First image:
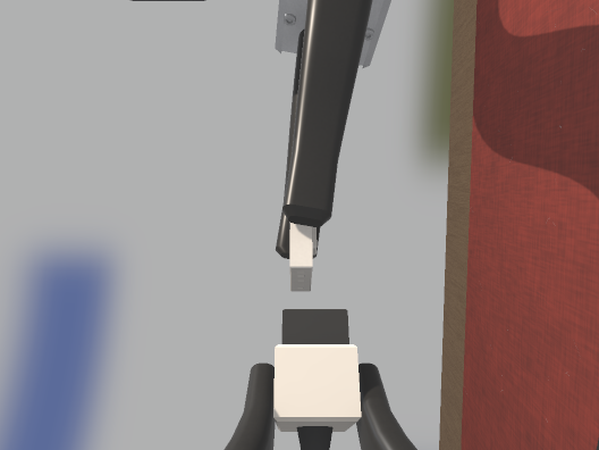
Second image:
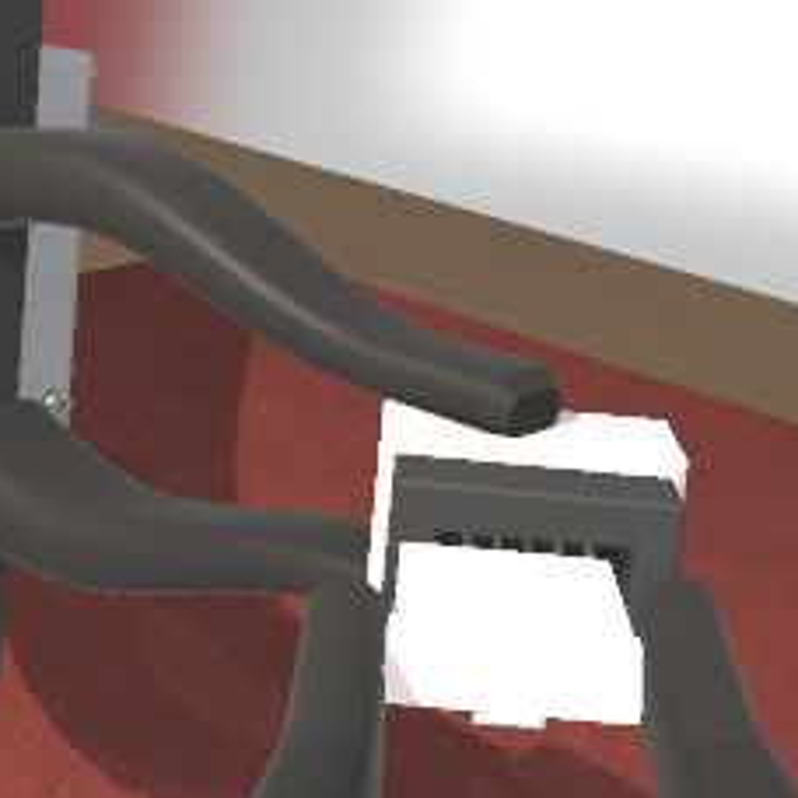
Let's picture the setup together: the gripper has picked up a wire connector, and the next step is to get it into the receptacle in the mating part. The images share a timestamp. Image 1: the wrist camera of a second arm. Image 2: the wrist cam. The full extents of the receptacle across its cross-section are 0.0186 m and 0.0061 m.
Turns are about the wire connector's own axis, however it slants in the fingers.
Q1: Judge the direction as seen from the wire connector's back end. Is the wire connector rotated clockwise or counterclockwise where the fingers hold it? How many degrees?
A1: 6° clockwise
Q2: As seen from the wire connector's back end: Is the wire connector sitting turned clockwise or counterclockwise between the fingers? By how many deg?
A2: 6° clockwise
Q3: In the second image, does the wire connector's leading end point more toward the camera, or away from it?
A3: away
